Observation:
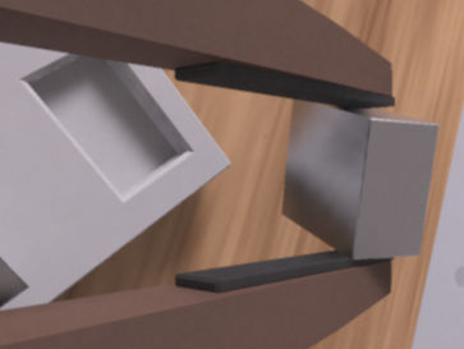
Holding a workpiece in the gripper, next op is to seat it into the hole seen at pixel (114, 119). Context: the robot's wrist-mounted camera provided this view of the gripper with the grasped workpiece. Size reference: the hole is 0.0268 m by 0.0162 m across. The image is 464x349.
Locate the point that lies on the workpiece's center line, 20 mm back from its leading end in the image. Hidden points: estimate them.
(363, 176)
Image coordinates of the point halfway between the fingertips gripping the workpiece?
(376, 178)
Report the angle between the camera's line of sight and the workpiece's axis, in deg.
28 degrees
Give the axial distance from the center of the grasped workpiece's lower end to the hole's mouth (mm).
14 mm
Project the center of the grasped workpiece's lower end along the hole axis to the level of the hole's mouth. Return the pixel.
(287, 163)
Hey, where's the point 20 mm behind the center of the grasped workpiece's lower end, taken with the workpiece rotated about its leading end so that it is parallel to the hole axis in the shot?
(371, 147)
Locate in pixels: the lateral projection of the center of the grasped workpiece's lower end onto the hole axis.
(136, 107)
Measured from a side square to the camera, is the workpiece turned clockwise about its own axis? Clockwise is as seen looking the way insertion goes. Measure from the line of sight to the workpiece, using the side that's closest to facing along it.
No
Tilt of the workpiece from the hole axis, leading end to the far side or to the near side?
Far side
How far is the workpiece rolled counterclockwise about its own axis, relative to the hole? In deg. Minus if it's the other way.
-37
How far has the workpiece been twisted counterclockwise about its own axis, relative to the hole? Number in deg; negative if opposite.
-37
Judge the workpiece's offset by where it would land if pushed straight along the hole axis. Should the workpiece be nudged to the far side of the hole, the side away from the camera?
No
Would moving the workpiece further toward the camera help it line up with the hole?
Yes
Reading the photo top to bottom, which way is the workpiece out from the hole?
Toward the bottom
